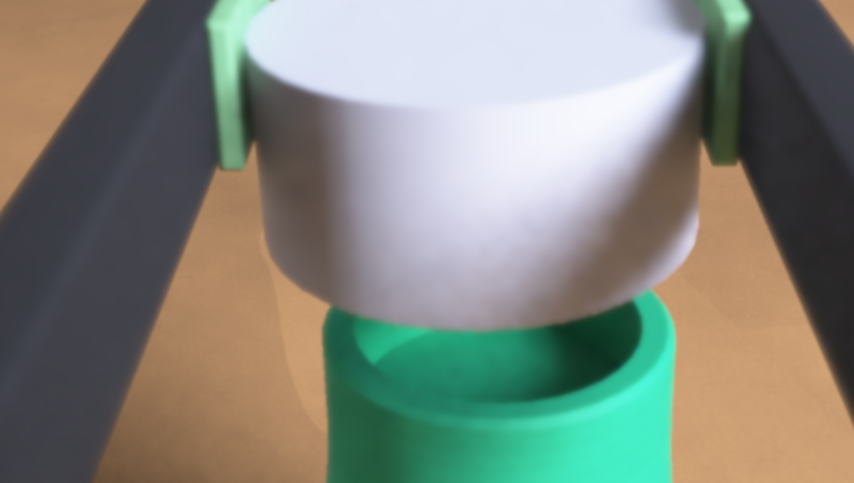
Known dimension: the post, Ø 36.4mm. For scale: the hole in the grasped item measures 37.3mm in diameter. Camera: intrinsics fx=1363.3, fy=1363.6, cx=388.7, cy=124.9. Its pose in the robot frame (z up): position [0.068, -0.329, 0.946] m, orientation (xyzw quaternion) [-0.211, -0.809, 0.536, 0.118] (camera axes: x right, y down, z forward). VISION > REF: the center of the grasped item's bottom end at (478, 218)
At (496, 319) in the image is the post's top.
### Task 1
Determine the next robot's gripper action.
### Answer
Move the grasped item 0.0018 m right and 0.0017 m farther from the camera. Then guide it straight on.

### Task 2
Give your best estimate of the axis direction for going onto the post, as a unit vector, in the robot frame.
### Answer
[0.00, 0.00, -1.00]

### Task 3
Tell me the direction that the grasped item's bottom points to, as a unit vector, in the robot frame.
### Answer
[-0.01, 0.01, -1.00]
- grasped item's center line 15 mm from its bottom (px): (474, 77)
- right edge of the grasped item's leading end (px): (694, 214)
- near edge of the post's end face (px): (498, 419)
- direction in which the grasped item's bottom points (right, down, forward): [0.05, 0.92, 0.39]
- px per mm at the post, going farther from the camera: 5.1
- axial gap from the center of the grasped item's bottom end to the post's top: 0.0126 m
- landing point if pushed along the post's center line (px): (479, 327)
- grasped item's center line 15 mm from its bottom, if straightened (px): (477, 77)
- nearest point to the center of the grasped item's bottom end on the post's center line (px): (496, 210)
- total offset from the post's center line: 0.0024 m
